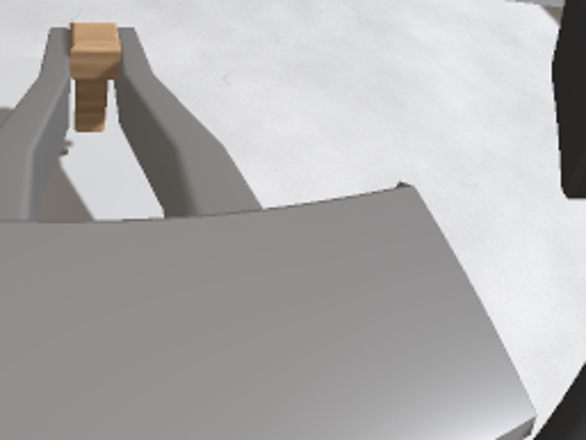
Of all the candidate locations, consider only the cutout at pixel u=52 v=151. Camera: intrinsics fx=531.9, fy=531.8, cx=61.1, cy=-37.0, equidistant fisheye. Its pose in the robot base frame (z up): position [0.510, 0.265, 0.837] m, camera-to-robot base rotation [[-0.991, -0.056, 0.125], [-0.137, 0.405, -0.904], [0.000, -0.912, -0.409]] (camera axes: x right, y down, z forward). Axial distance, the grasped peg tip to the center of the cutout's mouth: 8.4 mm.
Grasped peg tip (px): (89, 129)
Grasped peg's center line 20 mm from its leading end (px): (92, 70)
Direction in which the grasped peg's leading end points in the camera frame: [-0.01, 0.90, 0.44]
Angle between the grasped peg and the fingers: 88°
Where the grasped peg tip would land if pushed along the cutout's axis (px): (88, 151)
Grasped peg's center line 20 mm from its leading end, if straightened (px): (91, 68)

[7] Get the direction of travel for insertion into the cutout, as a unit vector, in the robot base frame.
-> [0.00, 0.00, -1.00]

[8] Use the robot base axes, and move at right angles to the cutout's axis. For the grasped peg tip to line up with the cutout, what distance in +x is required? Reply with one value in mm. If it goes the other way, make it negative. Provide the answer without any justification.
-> 10.0

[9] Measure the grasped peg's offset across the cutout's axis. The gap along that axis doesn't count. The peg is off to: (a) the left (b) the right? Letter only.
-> b

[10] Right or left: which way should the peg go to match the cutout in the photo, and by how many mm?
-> Left, 10.0 mm

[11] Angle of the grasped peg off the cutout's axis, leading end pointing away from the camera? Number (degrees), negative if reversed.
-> 2

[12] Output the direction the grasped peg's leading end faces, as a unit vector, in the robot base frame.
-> [0.01, -0.04, -1.00]

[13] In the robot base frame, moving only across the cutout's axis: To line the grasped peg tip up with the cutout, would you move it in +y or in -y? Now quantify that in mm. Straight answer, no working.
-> 1.1 mm +y
